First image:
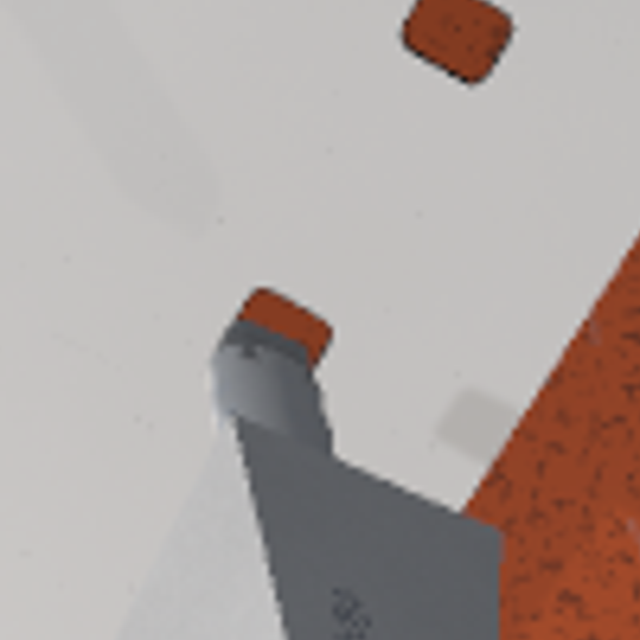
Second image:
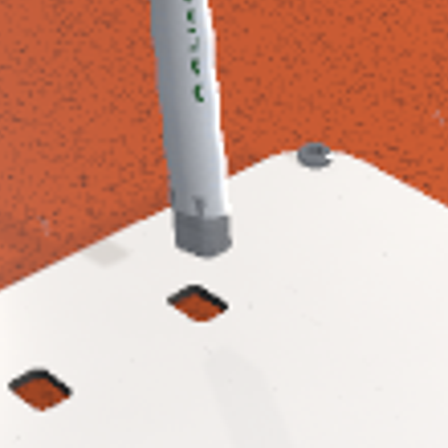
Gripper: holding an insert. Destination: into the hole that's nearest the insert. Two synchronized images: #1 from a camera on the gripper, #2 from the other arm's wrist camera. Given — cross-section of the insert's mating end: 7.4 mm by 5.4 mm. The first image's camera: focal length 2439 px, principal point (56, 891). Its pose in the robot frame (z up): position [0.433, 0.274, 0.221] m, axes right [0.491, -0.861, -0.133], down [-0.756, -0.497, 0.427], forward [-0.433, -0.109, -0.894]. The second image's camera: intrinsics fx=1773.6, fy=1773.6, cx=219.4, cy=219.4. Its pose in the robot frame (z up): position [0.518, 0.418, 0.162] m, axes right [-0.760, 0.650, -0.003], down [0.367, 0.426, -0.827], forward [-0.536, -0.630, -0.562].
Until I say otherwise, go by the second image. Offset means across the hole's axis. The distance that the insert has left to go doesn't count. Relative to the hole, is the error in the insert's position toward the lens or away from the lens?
Toward the lens

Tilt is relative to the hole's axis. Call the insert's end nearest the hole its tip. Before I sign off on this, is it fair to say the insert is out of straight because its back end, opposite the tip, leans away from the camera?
Yes

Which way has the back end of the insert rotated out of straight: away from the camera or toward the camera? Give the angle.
Away from the camera, 9°

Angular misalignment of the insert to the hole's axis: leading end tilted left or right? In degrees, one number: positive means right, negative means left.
5

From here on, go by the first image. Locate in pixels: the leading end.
(259, 358)

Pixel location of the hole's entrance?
(279, 336)

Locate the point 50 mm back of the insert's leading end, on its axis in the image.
(311, 621)

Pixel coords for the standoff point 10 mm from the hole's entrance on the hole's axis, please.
(273, 363)

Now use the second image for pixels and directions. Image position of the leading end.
(203, 247)

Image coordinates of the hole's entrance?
(197, 303)

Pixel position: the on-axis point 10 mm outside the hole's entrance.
(197, 247)

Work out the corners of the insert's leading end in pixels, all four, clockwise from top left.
(172, 247), (199, 233), (235, 247), (208, 261)

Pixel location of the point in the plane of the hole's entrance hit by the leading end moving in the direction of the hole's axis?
(204, 307)

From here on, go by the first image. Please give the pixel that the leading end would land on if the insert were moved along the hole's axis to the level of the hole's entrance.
(266, 330)
